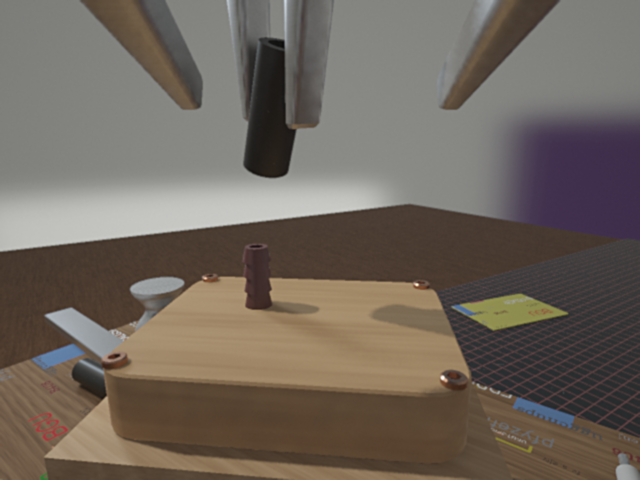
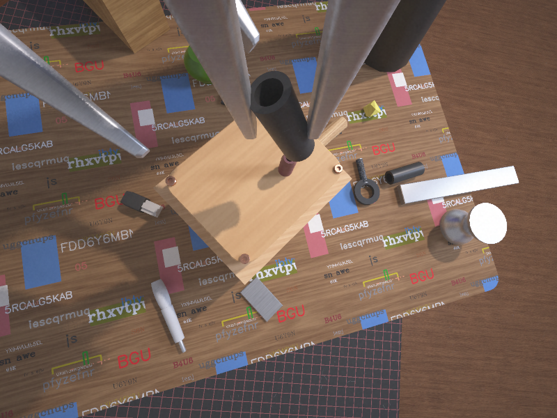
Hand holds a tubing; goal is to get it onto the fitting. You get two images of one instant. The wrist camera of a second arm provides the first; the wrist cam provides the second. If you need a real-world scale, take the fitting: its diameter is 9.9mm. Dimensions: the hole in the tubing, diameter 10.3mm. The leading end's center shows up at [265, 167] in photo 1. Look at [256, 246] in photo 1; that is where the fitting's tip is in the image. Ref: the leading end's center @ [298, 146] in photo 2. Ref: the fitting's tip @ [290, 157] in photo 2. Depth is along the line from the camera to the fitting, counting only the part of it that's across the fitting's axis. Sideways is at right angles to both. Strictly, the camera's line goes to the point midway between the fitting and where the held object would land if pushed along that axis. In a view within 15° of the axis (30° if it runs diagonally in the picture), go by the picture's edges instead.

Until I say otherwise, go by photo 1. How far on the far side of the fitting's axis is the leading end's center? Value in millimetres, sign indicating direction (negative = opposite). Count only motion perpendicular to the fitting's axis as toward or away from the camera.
2.7
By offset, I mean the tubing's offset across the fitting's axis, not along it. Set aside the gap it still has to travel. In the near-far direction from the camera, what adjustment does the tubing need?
Move it nearer the camera.
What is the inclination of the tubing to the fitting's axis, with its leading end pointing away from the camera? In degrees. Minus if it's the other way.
23
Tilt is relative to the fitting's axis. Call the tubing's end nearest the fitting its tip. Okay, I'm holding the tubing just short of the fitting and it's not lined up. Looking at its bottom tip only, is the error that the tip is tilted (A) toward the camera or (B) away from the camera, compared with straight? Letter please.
B
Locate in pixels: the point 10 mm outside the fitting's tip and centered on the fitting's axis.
[254, 218]
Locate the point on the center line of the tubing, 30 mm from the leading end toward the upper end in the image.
[280, 78]
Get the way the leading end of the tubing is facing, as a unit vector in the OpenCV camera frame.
[-0.22, 0.80, 0.56]
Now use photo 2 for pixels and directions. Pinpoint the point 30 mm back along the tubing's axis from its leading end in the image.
[278, 109]
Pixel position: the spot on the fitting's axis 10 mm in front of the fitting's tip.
[292, 150]
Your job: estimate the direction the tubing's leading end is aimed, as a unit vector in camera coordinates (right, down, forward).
[0.32, 0.19, 0.93]
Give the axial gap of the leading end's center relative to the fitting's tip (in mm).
27.0 mm
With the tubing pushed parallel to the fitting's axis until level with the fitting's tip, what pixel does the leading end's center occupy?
[290, 166]
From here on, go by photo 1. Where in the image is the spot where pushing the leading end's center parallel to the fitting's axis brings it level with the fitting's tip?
[268, 244]
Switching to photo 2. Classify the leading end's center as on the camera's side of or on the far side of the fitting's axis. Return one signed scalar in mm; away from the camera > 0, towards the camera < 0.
-4.8
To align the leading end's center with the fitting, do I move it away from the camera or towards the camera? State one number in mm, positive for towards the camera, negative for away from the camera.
-4.8
